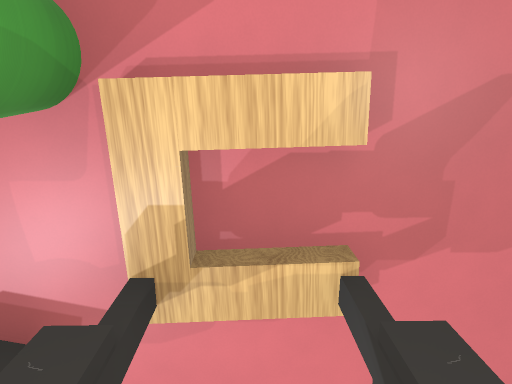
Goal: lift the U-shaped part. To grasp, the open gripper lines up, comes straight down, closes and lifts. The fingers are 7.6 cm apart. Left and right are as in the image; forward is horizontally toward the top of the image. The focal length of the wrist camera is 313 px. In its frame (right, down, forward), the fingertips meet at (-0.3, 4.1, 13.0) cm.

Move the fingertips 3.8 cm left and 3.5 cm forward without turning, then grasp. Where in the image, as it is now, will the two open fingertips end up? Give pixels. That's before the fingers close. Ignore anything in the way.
(48, 211) and (248, 211)

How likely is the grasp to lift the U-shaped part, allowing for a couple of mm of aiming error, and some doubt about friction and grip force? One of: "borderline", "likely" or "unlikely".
borderline

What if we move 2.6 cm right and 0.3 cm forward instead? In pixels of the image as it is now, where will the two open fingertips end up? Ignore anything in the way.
(219, 283) and (401, 282)

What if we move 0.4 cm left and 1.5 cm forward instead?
(143, 257) and (332, 256)

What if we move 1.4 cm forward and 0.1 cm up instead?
(151, 261) and (342, 259)
